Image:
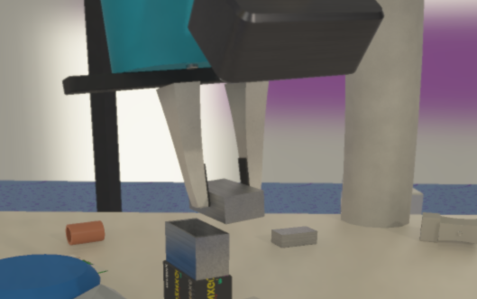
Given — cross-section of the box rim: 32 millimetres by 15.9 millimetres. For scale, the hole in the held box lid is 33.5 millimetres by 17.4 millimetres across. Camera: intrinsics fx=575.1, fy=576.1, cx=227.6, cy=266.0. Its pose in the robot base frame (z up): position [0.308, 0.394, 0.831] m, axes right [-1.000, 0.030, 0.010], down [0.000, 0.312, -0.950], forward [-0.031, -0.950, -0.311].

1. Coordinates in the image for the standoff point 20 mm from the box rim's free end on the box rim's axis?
[195, 181]
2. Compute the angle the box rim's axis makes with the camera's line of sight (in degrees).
76°
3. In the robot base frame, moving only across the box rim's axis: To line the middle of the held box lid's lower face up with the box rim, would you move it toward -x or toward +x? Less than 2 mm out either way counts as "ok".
+x
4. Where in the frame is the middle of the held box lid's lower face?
[225, 212]
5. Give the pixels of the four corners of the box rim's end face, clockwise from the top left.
[164, 221], [196, 217], [229, 233], [195, 238]
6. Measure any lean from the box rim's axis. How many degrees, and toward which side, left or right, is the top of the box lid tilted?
4 degrees, left
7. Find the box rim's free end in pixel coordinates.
[195, 227]
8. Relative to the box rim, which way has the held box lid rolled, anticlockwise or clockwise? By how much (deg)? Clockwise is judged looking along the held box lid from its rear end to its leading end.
0°
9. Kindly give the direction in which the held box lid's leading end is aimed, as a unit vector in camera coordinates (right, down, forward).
[0.05, 0.94, 0.34]
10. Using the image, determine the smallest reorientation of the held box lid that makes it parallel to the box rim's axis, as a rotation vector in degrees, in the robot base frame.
[2, -4, 0]
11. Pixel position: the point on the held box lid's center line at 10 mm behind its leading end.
[224, 191]
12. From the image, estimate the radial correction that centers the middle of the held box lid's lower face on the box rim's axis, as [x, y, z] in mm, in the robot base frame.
[13.4, 15.2, 0.0]
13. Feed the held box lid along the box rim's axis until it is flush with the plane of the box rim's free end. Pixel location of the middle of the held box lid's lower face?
[225, 219]
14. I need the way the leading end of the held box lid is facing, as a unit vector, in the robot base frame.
[-0.06, -0.03, -1.00]
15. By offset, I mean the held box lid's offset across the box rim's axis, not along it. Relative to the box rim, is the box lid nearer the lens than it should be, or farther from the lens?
Farther
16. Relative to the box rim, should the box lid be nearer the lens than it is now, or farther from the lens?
Nearer
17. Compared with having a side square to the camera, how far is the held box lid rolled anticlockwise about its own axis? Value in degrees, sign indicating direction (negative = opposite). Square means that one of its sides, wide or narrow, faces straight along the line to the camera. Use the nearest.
28
